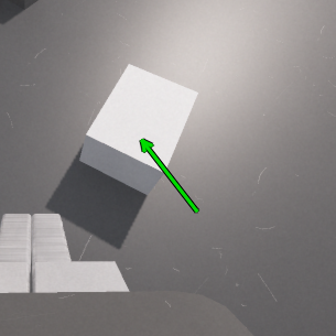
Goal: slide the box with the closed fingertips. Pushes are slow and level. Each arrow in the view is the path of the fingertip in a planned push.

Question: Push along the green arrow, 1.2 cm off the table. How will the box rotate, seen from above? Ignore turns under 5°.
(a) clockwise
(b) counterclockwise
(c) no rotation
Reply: a
